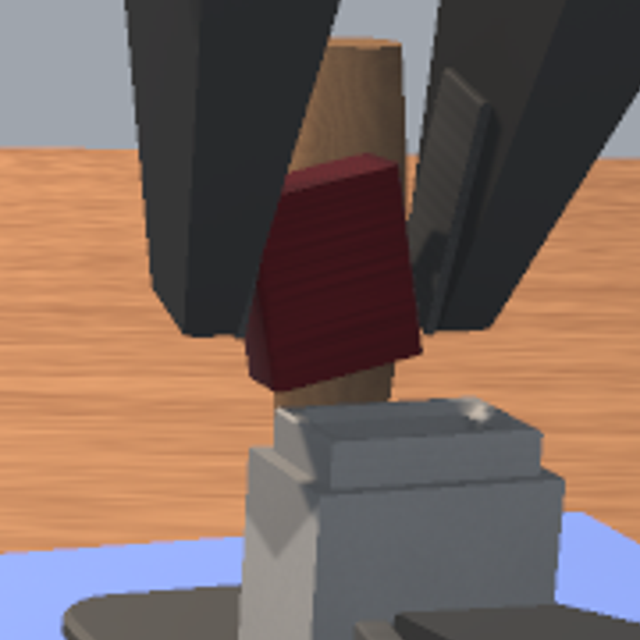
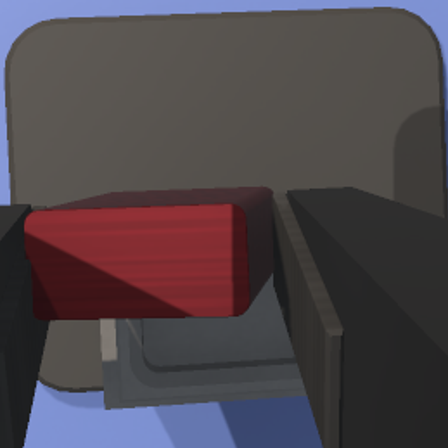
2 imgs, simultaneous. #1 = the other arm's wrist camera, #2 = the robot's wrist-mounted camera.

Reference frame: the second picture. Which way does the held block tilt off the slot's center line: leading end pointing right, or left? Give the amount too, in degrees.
11.9 degrees right

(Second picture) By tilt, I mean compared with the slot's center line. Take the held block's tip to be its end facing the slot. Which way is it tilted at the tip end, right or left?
right

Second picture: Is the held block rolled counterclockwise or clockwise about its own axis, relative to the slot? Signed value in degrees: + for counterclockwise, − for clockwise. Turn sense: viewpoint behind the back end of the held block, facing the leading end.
0.0

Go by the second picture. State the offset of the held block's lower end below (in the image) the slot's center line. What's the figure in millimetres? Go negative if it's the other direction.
-10

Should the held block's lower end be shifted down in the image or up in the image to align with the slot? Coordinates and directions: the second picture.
Down
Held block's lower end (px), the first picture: x=335, y=365
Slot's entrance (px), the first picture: x=407, y=418
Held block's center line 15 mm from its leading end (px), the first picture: x=317, y=233
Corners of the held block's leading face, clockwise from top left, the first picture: x=246, y=376, x=392, y=336, x=427, y=353, x=277, y=394
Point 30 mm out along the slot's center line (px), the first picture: x=428, y=136
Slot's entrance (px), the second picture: x=230, y=325
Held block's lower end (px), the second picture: x=189, y=232
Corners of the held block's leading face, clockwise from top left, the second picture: x=101, y=192, x=274, y=185, x=278, y=273, x=105, y=277
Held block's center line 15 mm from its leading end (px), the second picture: x=154, y=252
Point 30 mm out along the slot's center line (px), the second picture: x=252, y=413
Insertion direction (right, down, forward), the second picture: [-0.09, -0.03, 1.00]
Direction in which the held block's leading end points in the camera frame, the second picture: [0.12, -0.03, 0.99]
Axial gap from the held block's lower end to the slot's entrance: 4 mm
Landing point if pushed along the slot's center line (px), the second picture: x=189, y=228
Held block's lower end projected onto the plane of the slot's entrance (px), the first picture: x=333, y=396
